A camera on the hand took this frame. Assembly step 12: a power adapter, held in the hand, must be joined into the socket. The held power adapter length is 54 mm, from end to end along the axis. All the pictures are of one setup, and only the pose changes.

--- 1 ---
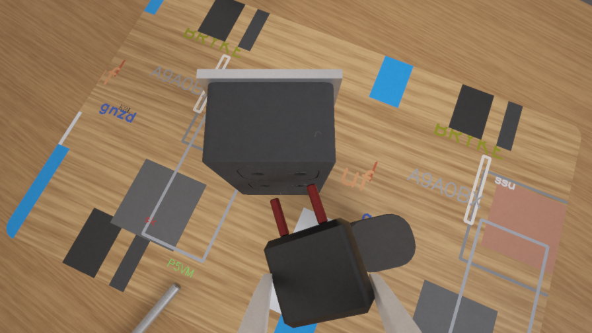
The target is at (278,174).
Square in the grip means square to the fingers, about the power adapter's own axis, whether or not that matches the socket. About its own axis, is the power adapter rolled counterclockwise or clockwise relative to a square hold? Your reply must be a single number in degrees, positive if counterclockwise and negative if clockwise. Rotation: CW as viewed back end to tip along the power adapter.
25

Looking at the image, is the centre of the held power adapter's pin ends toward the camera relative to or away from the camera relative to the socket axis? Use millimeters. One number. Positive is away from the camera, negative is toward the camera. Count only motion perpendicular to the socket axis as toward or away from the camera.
0.1

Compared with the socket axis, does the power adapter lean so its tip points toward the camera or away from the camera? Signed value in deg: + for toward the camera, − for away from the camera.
-1
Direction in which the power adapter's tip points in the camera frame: [-0.30, -0.93, 0.22]
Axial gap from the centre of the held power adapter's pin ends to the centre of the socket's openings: 8.1 mm

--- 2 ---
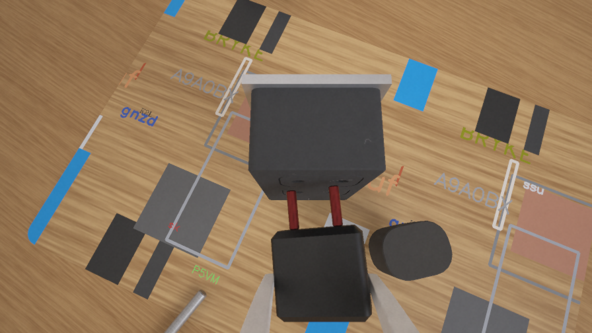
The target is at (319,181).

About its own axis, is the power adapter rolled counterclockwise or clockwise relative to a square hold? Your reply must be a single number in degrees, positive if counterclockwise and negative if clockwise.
15

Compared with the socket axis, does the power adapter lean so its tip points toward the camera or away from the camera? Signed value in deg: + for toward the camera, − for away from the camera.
4
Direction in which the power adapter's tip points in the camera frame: [-0.09, -0.98, 0.16]
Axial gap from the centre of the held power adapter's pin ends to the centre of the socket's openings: 2.9 mm

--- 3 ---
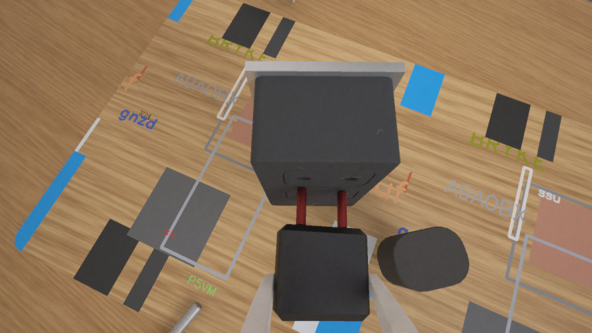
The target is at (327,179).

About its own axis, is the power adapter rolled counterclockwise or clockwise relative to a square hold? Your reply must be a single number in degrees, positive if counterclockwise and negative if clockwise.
-12

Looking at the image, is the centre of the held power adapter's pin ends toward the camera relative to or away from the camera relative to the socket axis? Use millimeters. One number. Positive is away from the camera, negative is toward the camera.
15.5

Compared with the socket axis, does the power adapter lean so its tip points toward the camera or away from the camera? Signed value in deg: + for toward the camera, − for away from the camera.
-2
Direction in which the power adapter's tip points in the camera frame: [0.04, -0.95, 0.32]
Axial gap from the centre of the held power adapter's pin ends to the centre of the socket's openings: 0.7 mm

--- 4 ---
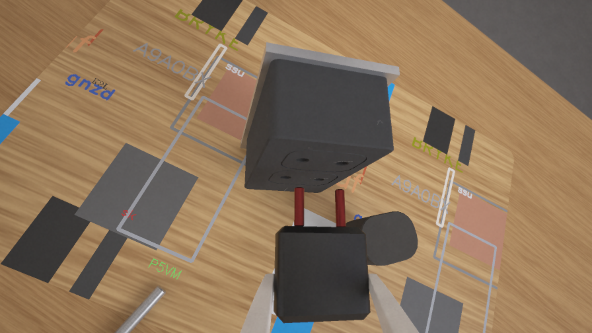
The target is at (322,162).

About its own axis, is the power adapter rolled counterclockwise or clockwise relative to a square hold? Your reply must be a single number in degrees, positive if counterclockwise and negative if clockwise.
-12

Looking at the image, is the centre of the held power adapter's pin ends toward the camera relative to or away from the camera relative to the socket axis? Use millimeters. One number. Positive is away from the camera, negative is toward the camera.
3.9

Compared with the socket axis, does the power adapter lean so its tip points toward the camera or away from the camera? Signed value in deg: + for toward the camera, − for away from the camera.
1
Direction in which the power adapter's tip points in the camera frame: [0.01, -0.96, 0.28]
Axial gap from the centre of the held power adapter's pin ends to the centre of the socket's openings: 11.4 mm

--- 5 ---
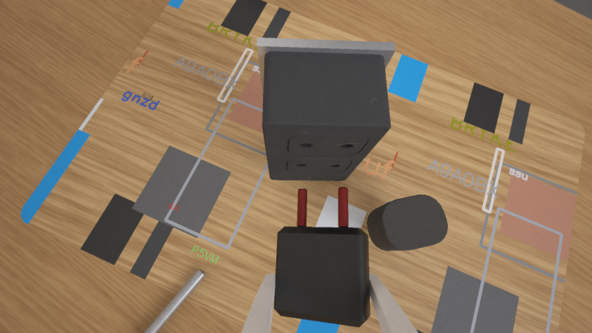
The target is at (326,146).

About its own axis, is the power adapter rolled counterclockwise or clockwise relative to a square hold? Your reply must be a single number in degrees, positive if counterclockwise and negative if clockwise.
23

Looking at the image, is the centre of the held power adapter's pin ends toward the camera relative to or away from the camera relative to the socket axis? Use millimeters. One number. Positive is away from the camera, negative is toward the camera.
1.3

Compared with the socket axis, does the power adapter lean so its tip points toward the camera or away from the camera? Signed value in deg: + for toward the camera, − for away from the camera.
2
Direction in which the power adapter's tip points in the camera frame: [0.03, -0.97, 0.24]
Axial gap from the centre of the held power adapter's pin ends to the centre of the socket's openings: 19.7 mm

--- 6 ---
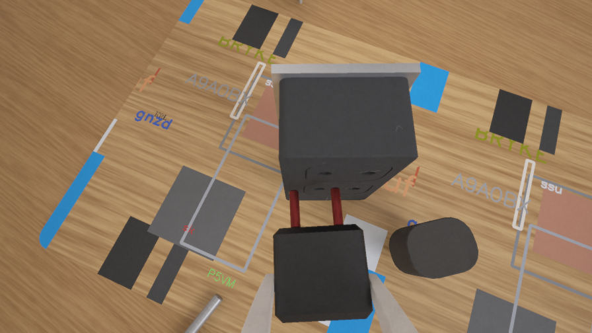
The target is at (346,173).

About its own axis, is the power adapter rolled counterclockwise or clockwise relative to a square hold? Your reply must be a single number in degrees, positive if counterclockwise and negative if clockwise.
3

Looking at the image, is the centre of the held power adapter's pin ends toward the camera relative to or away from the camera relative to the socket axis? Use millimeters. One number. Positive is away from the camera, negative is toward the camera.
7.5

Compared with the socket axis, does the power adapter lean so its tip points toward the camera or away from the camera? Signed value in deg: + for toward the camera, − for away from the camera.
-2
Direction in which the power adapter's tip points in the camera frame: [-0.05, -0.94, 0.33]
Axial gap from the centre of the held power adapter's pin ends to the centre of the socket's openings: 5.0 mm

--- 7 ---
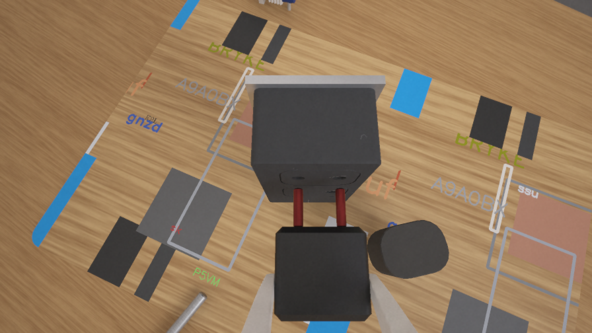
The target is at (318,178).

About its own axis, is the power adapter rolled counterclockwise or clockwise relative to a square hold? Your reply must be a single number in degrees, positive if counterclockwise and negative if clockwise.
0

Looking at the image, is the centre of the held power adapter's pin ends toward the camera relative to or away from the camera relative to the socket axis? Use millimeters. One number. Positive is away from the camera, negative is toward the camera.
0.0

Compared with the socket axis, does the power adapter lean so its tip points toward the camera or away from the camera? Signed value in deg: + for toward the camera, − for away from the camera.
0
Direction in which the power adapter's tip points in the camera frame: [0.00, -0.96, 0.29]
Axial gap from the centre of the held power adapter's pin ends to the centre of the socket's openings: 4.9 mm

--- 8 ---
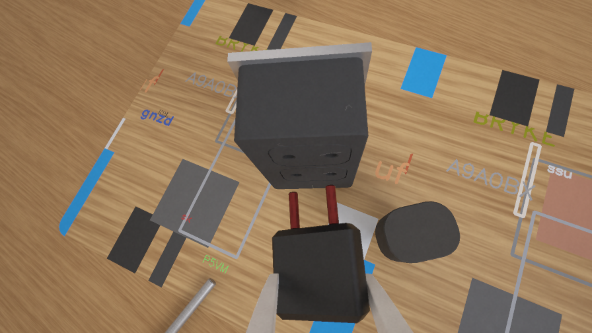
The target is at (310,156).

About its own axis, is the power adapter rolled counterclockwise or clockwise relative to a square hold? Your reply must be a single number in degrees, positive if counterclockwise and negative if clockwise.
30

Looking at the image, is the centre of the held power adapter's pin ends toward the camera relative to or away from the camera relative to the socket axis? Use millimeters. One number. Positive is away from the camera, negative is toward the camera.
7.1

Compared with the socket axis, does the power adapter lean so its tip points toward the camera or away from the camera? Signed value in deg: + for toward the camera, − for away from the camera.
0
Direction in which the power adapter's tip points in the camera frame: [-0.06, -0.95, 0.29]
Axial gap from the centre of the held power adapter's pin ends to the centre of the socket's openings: 13.3 mm
